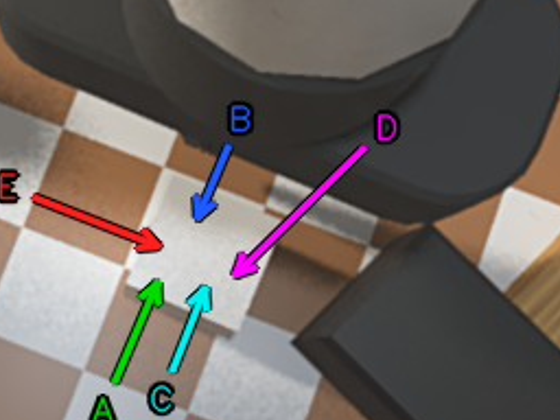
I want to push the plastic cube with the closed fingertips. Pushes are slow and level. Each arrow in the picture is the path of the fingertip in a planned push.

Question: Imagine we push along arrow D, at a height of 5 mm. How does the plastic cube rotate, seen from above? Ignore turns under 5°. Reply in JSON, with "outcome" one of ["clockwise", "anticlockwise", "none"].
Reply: {"outcome": "clockwise"}
